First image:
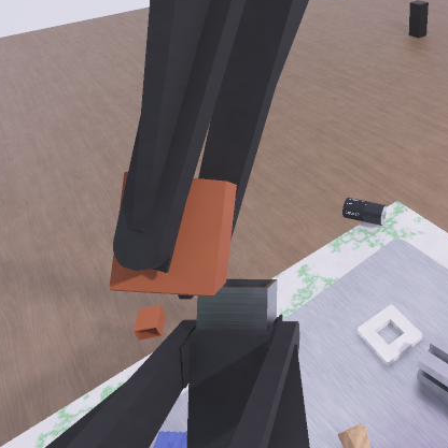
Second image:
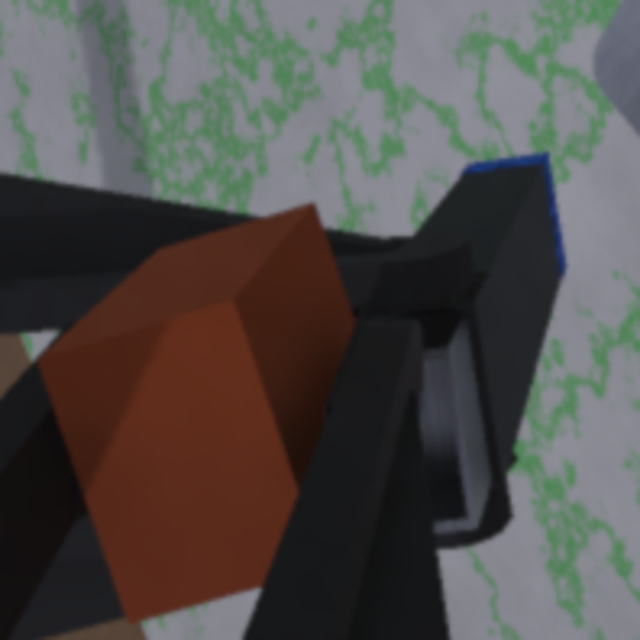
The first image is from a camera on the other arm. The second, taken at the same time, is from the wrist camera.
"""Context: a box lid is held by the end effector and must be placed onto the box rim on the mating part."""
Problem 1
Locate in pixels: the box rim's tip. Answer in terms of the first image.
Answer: [239, 283]
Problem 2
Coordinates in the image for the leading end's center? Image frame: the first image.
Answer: [172, 286]
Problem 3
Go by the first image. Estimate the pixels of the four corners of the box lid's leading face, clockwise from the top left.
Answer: [108, 290], [137, 277], [226, 283], [213, 296]
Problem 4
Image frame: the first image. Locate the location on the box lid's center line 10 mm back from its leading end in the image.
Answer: [178, 243]
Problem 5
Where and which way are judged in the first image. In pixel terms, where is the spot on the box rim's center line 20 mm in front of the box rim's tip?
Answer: [241, 205]
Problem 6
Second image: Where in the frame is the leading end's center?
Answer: [273, 330]
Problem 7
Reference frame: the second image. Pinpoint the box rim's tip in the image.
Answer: [403, 445]
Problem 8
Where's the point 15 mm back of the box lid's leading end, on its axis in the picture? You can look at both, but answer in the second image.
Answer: [223, 401]
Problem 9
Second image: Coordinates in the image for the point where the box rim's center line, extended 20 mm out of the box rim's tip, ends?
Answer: [351, 549]
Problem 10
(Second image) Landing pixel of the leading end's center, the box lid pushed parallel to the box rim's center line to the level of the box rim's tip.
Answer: [276, 327]
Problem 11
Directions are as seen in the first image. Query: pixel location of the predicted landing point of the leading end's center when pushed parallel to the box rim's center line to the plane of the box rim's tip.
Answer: [172, 291]
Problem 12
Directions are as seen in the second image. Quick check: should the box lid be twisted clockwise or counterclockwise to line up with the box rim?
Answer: clockwise
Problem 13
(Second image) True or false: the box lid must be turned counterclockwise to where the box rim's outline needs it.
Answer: False
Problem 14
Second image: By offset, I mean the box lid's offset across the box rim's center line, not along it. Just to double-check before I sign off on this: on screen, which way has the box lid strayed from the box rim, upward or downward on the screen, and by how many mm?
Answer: Upward, 10.7 mm
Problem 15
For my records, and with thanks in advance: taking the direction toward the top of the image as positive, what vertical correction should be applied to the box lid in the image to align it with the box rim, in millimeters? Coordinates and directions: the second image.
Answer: -10.7 mm
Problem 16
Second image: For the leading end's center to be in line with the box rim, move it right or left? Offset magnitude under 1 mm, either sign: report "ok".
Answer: right
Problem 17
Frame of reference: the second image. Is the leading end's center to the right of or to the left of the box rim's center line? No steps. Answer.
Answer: left
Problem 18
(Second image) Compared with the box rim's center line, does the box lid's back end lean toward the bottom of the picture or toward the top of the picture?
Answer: down
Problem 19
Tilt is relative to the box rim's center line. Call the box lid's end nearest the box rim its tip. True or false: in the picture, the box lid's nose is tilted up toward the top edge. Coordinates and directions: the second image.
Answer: True
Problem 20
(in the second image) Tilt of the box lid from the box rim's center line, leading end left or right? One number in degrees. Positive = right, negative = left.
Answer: -1.9
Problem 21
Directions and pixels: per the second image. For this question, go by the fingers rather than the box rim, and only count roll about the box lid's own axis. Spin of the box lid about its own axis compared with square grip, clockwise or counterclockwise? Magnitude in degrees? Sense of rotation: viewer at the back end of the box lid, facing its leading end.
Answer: counterclockwise, 17.9°
